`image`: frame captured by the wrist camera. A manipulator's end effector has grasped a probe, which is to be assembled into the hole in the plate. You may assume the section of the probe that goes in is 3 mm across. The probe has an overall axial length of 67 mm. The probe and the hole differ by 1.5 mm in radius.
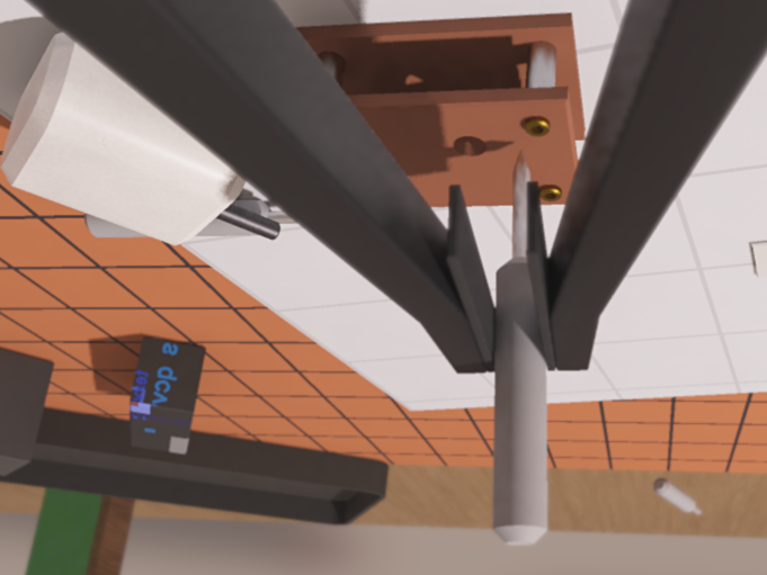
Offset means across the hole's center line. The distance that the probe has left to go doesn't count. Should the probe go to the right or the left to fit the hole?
It should go to the left.
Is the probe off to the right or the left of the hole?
It's off to the right.
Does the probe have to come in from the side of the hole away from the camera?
No
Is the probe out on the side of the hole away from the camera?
No
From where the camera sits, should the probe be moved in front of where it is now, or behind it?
behind
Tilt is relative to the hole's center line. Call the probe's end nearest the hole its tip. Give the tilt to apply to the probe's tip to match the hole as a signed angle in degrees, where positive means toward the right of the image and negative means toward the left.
+3.4°
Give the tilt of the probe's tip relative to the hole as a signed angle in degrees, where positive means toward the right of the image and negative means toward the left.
-3.4°
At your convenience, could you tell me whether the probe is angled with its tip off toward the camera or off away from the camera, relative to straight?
Toward
